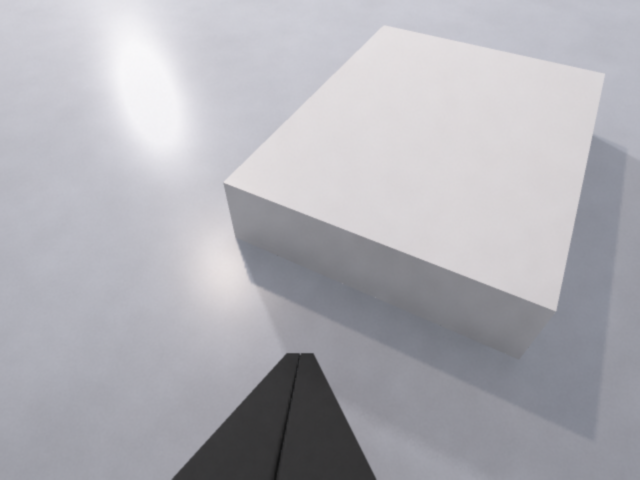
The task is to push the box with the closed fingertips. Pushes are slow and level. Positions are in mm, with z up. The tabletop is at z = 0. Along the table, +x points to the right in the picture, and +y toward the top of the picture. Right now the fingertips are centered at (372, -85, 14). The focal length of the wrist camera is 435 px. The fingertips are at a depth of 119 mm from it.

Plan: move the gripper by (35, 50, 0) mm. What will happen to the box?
It slides along with almost no turn.

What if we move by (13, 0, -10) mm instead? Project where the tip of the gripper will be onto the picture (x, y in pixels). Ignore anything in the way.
(346, 391)
